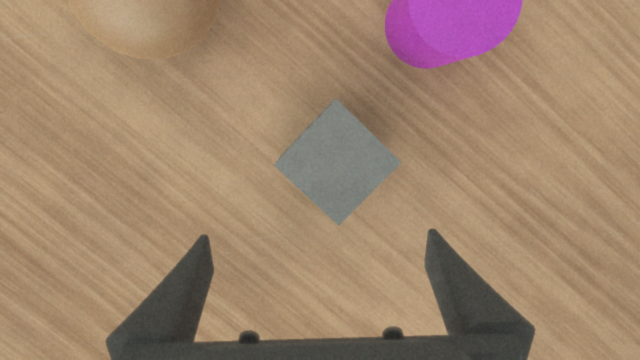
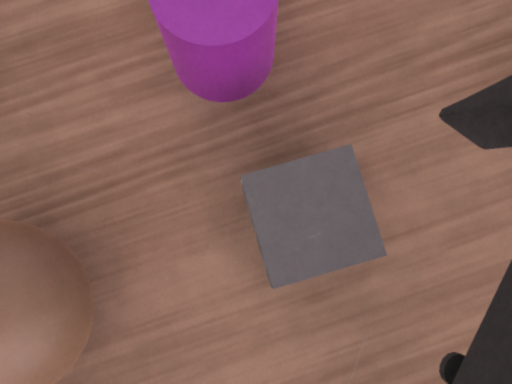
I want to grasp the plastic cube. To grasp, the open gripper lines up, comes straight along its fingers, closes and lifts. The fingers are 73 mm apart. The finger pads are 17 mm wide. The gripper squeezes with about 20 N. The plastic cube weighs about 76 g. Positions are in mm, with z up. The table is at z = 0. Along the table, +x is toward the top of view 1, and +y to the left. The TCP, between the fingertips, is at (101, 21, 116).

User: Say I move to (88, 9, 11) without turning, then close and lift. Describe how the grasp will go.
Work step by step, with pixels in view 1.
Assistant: Open fingertips: (275, 215) and (403, 212)
Their height above the table: 11 mm
Way in: clear.
The fingers overlap it by 16 mm from their tips.
They only catch its edge, so the first finger pushes it aside.
Answer: A finger catches its edge, and pushes it aside.

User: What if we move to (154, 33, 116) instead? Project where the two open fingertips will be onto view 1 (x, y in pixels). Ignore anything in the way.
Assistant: (168, 95) and (395, 89)

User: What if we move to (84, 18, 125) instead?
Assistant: (216, 310) and (439, 304)

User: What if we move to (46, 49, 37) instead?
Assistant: (195, 306) and (335, 302)

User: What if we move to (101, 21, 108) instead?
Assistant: (216, 246) and (420, 241)

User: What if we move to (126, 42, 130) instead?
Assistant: (130, 186) and (373, 180)

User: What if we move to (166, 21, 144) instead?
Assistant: (177, 42) and (461, 35)

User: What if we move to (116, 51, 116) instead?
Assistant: (121, 210) and (339, 205)

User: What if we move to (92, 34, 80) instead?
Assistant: (201, 246) and (375, 242)
